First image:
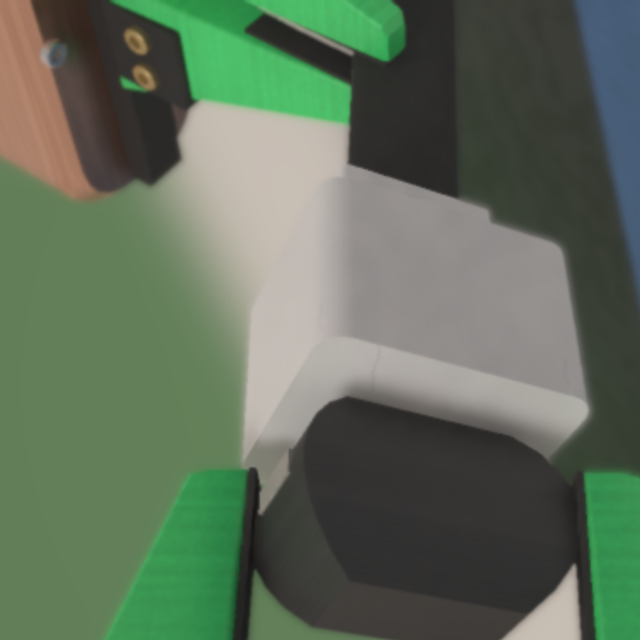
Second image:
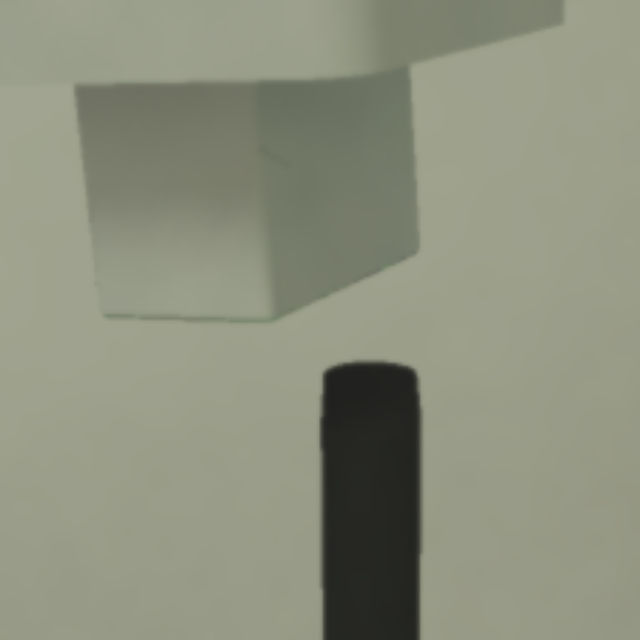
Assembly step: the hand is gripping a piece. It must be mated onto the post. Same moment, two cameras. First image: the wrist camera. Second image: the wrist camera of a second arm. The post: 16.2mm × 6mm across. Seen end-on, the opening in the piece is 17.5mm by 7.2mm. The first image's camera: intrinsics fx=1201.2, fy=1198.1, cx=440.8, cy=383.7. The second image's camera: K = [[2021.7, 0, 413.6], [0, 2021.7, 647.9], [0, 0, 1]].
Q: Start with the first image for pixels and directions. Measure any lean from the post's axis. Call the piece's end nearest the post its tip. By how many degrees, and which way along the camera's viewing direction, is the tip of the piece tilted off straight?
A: 4° away from the camera
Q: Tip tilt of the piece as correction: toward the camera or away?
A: As correction, the tip should be tilted 4° toward the camera.
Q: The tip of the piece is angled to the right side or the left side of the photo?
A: It is angled to the left side.
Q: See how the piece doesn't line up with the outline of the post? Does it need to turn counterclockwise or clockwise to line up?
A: counterclockwise
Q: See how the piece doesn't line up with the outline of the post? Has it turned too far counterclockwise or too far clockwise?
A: clockwise
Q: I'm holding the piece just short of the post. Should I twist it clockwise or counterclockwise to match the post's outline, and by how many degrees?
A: Counterclockwise, 24 degrees.
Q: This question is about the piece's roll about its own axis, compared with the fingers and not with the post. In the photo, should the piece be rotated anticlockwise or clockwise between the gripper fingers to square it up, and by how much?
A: It should be rotated 24° anticlockwise between the fingers.
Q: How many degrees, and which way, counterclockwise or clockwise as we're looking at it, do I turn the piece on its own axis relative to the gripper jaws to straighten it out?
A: 24 degrees counterclockwise
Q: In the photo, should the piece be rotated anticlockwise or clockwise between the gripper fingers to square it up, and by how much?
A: It should be rotated 24° anticlockwise between the fingers.
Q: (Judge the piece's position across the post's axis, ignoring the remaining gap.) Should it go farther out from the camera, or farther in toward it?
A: Farther out from the camera, 6.0 mm.
